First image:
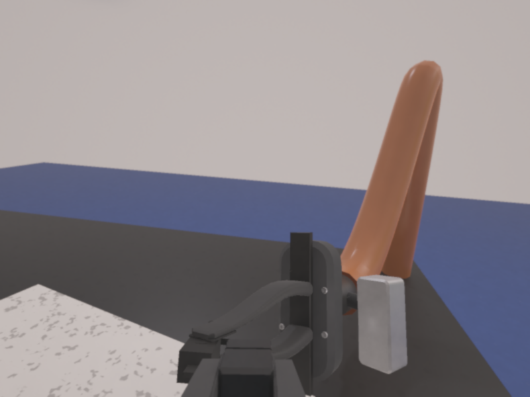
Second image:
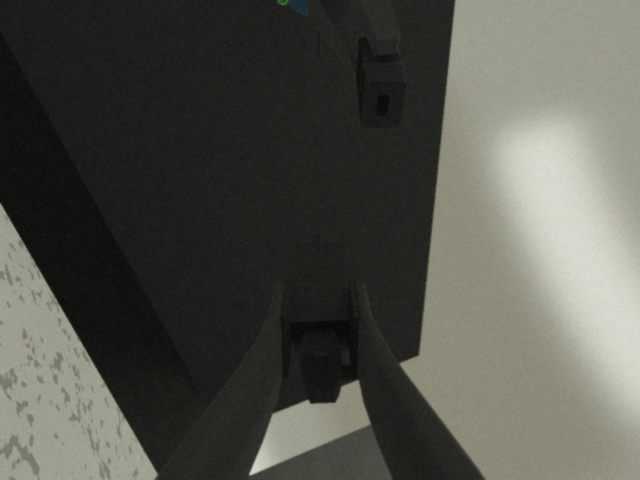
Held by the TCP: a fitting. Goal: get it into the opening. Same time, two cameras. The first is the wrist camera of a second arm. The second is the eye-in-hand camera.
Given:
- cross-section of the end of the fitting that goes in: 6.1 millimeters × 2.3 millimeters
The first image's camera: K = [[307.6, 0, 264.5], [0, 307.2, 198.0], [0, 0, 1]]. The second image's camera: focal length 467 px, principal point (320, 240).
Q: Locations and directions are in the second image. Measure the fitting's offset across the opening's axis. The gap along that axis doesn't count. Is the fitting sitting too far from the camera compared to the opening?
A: Yes

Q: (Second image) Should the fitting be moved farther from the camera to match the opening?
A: No

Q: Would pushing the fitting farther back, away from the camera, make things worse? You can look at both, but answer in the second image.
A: Yes

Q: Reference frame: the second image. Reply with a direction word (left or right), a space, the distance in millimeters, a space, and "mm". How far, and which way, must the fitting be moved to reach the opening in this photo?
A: right 20.9 mm

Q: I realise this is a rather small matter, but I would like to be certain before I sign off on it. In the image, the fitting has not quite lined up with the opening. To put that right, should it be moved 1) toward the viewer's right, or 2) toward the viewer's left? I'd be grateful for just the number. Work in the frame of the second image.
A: 1

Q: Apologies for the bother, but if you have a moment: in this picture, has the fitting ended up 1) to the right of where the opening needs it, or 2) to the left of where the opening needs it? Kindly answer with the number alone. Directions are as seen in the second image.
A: 2

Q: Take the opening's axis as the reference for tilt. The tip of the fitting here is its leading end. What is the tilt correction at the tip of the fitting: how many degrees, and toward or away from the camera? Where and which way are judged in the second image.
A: 3° toward the camera

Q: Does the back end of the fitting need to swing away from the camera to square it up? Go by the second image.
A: Yes

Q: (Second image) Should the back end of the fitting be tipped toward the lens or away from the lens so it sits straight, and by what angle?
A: Away from the lens, 3°
